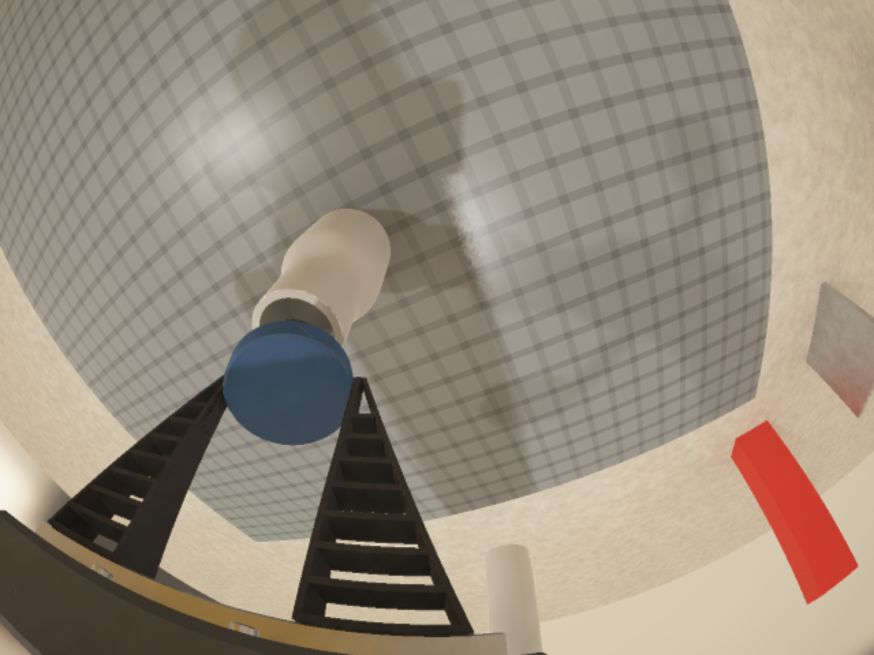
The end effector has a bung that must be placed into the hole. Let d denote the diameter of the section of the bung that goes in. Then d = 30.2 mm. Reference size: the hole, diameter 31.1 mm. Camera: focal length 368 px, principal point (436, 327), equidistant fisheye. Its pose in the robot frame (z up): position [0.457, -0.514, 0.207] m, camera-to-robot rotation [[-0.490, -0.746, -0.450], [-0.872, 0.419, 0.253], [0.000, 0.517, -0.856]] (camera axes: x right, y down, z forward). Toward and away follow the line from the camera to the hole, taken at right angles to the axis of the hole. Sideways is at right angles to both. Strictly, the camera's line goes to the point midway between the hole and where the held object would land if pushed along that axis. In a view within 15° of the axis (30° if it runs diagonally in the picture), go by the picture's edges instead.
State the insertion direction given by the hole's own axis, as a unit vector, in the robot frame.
[0.00, 0.00, -1.00]
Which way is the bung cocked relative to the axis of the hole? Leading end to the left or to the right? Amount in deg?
left, 10°
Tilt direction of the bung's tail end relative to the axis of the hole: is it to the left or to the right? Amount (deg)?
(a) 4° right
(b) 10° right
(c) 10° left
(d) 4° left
b
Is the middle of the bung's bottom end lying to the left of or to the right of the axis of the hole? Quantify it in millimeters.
right, 2.3 mm
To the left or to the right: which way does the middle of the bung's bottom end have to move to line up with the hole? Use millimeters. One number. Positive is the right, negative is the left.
-2.3
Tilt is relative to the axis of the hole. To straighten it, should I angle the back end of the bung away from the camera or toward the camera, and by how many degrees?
Away from the camera, 14 degrees
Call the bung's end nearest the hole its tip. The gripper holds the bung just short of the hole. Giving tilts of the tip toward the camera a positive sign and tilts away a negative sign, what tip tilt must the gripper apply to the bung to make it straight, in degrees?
+14°
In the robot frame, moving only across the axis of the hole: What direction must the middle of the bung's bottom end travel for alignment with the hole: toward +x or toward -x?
+x
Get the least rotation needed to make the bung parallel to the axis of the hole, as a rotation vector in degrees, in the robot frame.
[-17, 3, 0]
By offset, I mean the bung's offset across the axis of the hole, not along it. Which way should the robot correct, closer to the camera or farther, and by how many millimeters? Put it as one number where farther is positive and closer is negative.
-3.7 mm
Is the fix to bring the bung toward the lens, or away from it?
Toward the lens, 3.7 mm.
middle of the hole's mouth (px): (295, 334)
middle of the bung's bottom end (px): (293, 350)
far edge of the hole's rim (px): (281, 360)
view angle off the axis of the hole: 38°
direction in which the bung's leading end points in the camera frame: [-0.28, -0.42, 0.86]
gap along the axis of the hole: 4.8 mm
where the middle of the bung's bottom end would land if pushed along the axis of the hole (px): (297, 343)
